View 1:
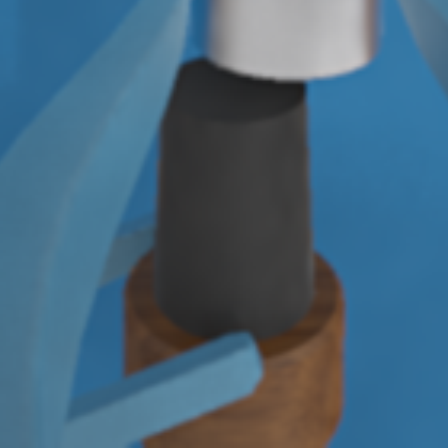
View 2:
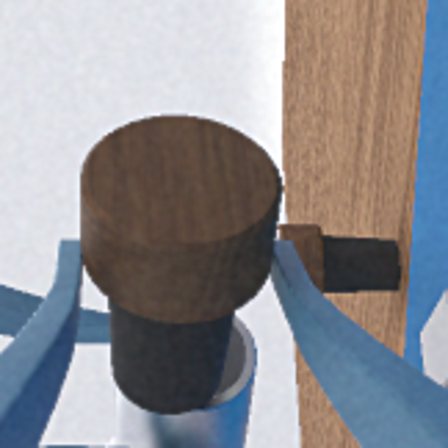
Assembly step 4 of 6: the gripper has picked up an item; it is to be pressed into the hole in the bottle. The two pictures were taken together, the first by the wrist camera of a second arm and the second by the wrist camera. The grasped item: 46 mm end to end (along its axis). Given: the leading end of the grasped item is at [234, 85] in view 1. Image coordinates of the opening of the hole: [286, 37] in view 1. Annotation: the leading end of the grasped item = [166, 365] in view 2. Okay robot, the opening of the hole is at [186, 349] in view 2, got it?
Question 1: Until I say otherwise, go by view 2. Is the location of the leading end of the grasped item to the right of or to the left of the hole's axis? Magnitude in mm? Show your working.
Tip at [166, 365], hole at [186, 349]
Gap along the axis ≈ 5.0 mm
Pushed straight in, it lands at [165, 383]
Its miss has a component of 18.3 px left
Scale that way ≈ 5.34 px/mm
Offset = 18.3 / 5.34 = 3.4 mm
Answer: 3.4 mm left
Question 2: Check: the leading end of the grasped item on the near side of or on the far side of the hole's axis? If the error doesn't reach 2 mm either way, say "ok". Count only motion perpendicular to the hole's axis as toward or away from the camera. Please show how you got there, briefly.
View 2: tip at [166, 365], hole at [186, 349]
View 1: tip at [234, 85], hole at [286, 37]
Let g be the gap along the axis, d the offset away from view 2's camera, and s the offset to the right in view 2
s ≈ -3.4 mm
In view 2 it looks -3.2 mm out along the axis: 0.62 g + 0.78 d + 0.01 s = -3.2
In view 1 it looks 6.6 mm out along the axis: 0.92 g - 0.08 d - 0.39 s = 6.6
Solving: g = 5.0 mm, d = -8.1 mm
Answer: near side
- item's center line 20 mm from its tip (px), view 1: [233, 222]
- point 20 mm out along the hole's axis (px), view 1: [285, 171]
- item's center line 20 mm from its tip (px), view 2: [172, 290]
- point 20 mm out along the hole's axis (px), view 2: [192, 276]
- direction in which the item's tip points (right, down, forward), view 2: [-0.02, 0.83, 0.55]
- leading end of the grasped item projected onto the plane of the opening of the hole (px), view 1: [234, 50]
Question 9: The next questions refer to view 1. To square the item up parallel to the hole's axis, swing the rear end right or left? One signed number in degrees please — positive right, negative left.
0
